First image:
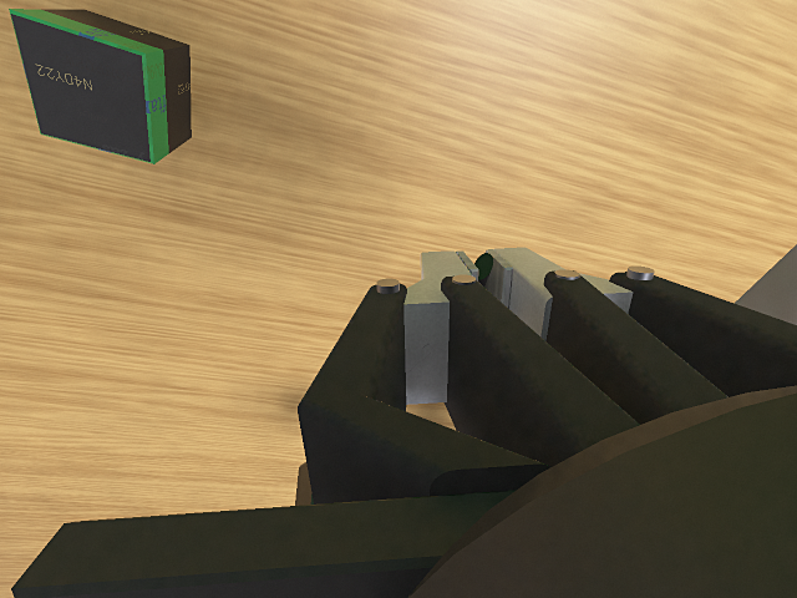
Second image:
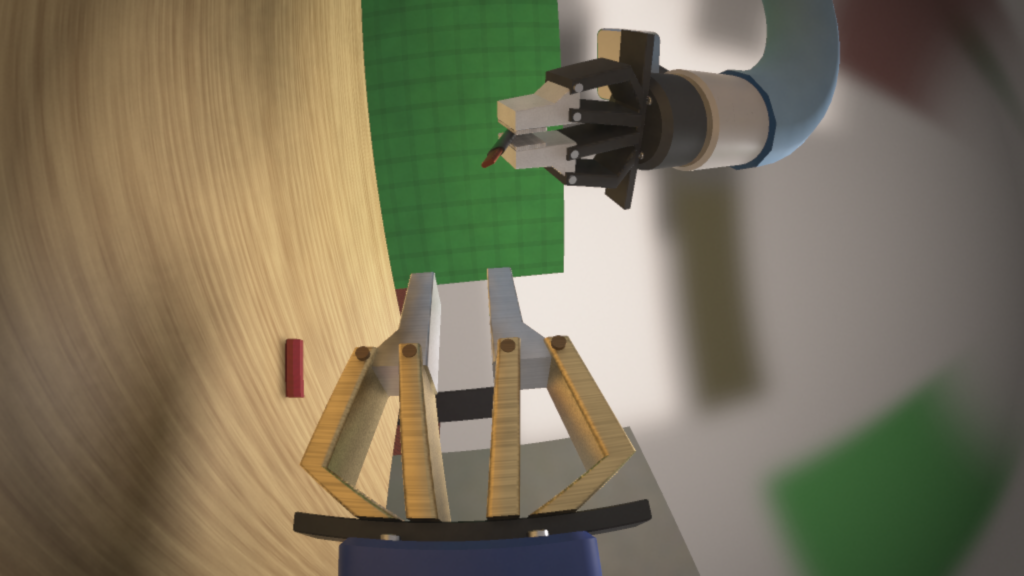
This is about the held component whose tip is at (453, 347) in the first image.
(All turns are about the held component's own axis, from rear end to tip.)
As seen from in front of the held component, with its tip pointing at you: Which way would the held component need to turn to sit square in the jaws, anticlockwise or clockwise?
Clockwise

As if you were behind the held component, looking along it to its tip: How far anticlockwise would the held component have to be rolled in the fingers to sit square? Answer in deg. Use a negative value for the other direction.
30

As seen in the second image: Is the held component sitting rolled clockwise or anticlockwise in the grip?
Anticlockwise
